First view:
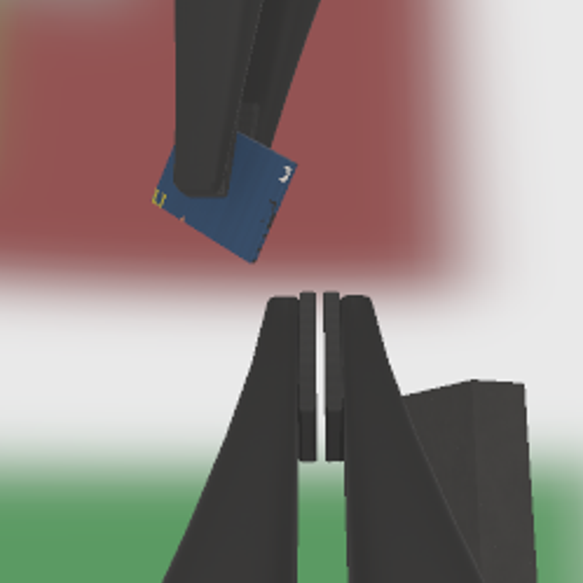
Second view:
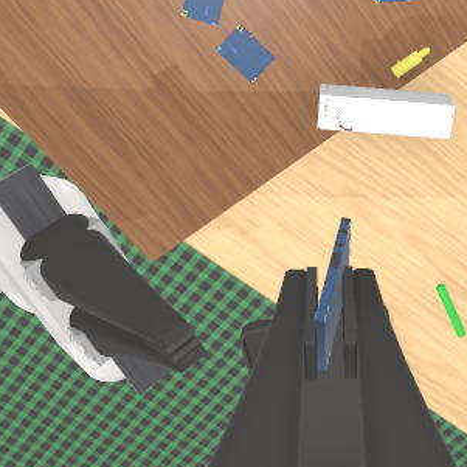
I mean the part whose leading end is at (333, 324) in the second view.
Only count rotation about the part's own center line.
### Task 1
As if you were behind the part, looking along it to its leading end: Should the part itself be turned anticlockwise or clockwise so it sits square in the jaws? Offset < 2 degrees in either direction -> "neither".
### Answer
anticlockwise
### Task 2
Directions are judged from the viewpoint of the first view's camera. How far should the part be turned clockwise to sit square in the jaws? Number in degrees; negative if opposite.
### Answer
14
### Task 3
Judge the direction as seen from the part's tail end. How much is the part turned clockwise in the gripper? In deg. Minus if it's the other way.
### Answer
14
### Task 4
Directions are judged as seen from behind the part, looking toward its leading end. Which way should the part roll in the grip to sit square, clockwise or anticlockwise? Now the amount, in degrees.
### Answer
anticlockwise, 14 degrees
